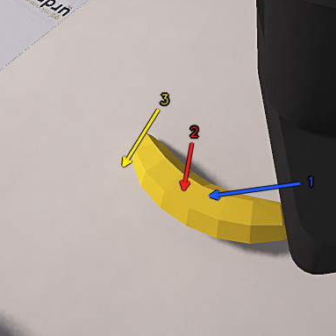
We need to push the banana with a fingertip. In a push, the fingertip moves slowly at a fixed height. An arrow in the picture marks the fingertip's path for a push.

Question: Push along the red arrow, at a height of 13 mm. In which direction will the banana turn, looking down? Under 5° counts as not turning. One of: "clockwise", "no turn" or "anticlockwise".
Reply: anticlockwise
